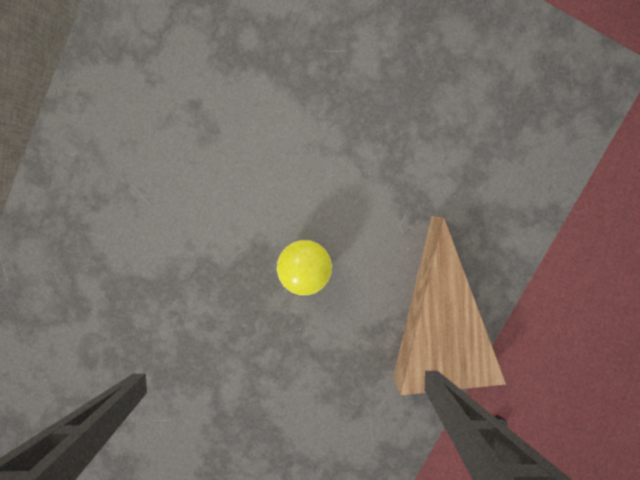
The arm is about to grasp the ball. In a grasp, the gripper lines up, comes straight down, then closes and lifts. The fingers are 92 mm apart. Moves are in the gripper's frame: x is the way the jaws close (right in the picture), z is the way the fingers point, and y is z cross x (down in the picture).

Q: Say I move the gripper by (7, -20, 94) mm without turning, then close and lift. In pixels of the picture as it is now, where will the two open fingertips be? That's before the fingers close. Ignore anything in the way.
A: (235, 265) and (385, 264)

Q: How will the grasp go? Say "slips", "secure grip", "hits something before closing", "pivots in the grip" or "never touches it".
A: secure grip

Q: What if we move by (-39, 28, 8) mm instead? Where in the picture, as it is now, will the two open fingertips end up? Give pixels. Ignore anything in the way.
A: (54, 444) and (308, 440)

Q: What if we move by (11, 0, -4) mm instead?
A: (174, 390) and (462, 387)

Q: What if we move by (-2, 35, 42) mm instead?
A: (193, 401) and (388, 399)

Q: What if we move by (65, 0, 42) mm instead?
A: (335, 329) and (533, 328)

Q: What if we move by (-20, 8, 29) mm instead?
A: (136, 362) and (354, 360)

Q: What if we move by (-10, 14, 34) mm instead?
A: (166, 368) and (375, 366)

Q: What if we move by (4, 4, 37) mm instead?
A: (200, 344) and (406, 342)
